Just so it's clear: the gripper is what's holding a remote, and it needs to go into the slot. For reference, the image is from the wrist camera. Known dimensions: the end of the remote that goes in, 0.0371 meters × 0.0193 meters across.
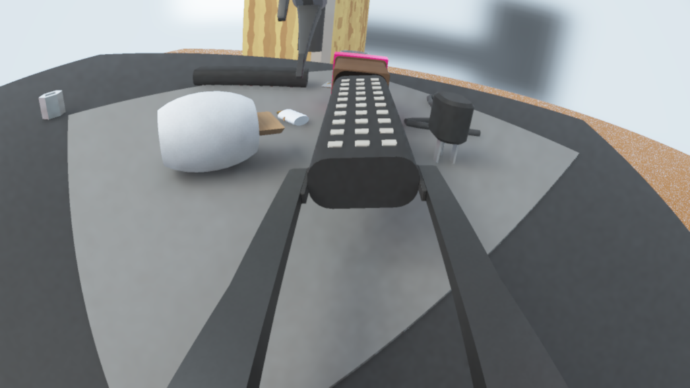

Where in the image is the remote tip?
(360, 89)
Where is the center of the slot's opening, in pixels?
(360, 86)
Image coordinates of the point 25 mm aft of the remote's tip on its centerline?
(360, 97)
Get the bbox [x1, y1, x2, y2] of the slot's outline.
[333, 70, 387, 101]
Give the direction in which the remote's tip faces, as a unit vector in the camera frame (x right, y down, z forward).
[0.03, -0.51, 0.86]
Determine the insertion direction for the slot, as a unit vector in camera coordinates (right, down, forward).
[0.03, -0.51, 0.86]
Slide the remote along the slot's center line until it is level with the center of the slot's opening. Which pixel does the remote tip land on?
(360, 85)
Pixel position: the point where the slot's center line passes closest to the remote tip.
(360, 89)
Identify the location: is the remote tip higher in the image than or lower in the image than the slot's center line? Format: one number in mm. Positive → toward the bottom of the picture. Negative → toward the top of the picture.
-0.4
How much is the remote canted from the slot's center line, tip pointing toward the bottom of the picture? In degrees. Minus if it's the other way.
0
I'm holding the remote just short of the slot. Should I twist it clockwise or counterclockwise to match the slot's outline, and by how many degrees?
Clockwise, 8 degrees.
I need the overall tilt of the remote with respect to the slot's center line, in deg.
0°
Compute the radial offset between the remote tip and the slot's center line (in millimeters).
0.4 mm
